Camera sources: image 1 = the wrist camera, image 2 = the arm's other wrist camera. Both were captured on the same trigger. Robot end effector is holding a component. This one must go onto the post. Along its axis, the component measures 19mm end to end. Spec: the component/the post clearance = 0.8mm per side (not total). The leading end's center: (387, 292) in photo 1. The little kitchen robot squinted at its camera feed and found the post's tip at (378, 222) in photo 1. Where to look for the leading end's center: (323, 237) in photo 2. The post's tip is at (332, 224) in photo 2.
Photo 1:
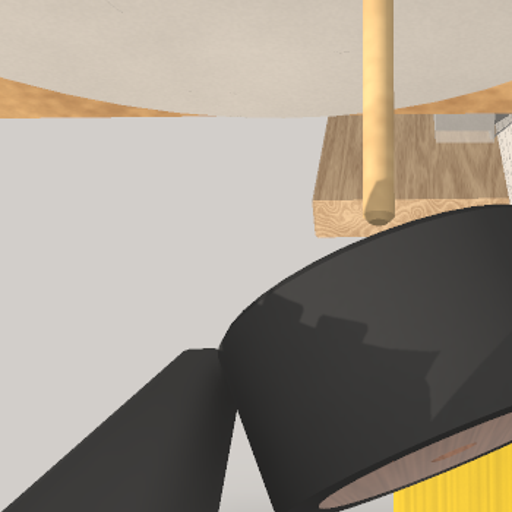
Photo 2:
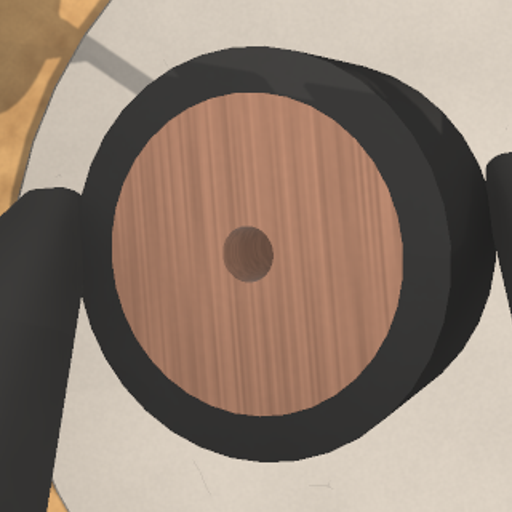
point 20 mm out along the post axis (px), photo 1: (379, 394)
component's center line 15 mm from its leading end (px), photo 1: (438, 415)
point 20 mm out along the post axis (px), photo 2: (331, 232)
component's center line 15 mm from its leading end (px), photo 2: (267, 249)
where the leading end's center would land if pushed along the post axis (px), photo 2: (324, 233)
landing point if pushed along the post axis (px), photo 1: (387, 219)
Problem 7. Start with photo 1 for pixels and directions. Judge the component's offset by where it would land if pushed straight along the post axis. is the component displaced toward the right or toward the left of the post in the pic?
toward the right
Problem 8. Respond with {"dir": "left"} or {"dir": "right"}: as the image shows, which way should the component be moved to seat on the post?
{"dir": "left"}
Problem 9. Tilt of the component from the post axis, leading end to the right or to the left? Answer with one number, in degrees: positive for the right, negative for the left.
-21
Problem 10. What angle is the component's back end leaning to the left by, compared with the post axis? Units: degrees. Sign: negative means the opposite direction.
-21
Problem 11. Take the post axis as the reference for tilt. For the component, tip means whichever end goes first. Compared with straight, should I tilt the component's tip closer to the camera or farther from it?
Closer to the camera.
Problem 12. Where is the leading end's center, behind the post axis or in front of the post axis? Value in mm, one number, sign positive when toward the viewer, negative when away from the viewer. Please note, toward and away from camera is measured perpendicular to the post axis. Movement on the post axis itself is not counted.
1.0
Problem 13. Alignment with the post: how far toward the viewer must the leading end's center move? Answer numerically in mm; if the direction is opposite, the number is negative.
-1.0
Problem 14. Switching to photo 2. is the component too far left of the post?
yes
